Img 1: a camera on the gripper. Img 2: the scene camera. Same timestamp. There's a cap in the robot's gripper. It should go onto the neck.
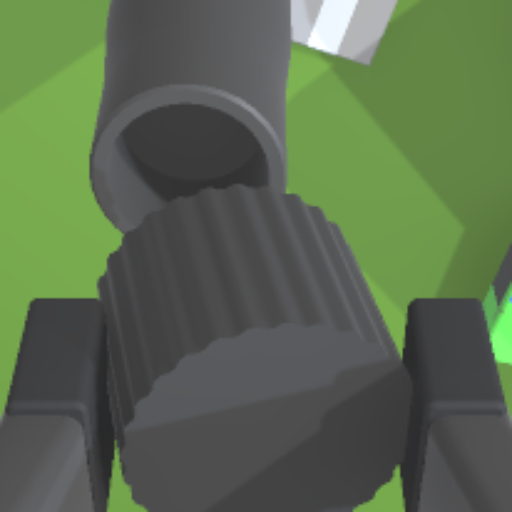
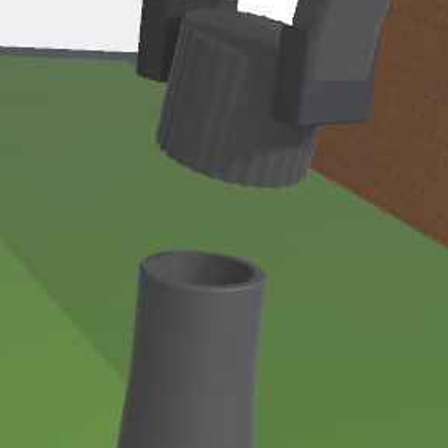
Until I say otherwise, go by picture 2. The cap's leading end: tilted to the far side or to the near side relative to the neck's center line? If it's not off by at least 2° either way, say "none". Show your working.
Leading end at (231, 153)
20 mm back along its center line: (254, 67)
If it were straight, that would be at (241, 61)
The difference has a component of 2.2 px to the near side
At about 0.77 px/mm, that's 2.2 / 0.77 = 2.9 mm
Its tail end leans asin(2.9 / 20) = 8° that way, so its leading end points to the far side
Answer: Far side
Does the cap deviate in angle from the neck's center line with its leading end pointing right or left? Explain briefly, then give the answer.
Leading end at (231, 153)
20 mm back along its center line: (254, 67)
If it were straight, that would be at (241, 61)
The difference has a component of 13.1 px right
At about 4.76 px/mm, that's 13.1 / 4.76 = 2.8 mm
Its tail end leans asin(2.8 / 20) = 8° that way, so its leading end points left
Answer: Left
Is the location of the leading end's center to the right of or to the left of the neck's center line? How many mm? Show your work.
Leading end at (231, 153), neck at (203, 268)
Gap along the axis ≈ 28.0 mm
Pushed straight on, it lands at (219, 276)
Its miss has a component of 16.7 px right
Scale that way ≈ 4.51 px/mm
Offset = 16.7 / 4.51 = 3.7 mm
Answer: 3.7 mm right
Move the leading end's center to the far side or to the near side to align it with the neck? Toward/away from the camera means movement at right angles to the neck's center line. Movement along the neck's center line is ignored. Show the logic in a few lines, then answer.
Picture 2: leading end at (231, 153), neck at (203, 268)
Picture 1: leading end at (227, 300), neck at (188, 177)
Let g be the gap along the axis, d the offset away from picture 2's camera, and s the offset to the right in picture 2
s ≈ 3.7 mm
In picture 2 it looks 25.2 mm out along the axis: 0.95 g + 0.3 d = 25.2
In picture 1 it looks 6.1 mm across the axis (right is positive): -0.8 d + 0.6 s = 6.1
Solving: g = 28.1 mm, d = -4.8 mm
Answer: Far side
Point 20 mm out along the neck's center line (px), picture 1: (181, 259)
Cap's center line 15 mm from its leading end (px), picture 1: (250, 376)
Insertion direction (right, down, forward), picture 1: [0.00, -0.68, 0.73]
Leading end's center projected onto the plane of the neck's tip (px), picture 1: (230, 181)
